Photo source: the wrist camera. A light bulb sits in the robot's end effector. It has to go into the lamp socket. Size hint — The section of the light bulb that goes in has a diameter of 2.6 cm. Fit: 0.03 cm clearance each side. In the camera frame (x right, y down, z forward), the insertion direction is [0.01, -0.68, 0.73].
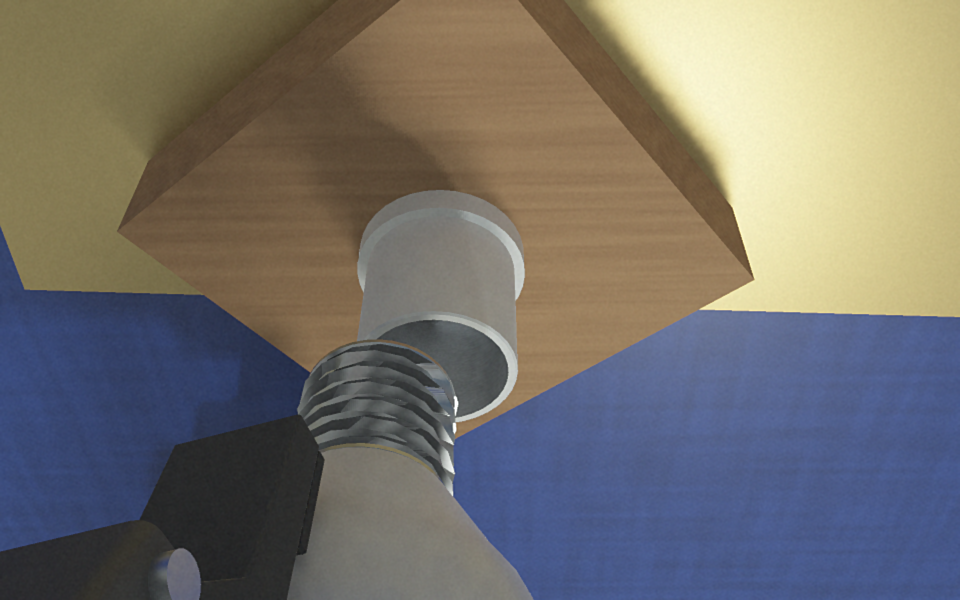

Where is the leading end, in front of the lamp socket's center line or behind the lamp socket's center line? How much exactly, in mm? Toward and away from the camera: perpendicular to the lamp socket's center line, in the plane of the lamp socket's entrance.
In front, 6.9 mm
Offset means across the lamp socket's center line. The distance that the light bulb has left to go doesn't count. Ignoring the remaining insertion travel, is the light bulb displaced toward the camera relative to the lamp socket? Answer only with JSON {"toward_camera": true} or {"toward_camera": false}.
{"toward_camera": true}
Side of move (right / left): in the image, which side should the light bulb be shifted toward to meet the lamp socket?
Right
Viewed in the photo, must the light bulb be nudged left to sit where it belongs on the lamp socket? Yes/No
No
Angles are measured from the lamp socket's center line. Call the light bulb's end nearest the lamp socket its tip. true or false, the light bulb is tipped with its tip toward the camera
false
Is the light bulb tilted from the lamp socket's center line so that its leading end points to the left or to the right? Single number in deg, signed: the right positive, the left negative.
1.0
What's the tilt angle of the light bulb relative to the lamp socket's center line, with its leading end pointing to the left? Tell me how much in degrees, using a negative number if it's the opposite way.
-1.0
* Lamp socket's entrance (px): (435, 372)
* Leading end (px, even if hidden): (381, 396)
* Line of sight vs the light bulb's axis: 40.8 degrees
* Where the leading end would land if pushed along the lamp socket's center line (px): (386, 341)
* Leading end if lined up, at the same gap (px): (433, 426)
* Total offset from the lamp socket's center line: 11.5 mm
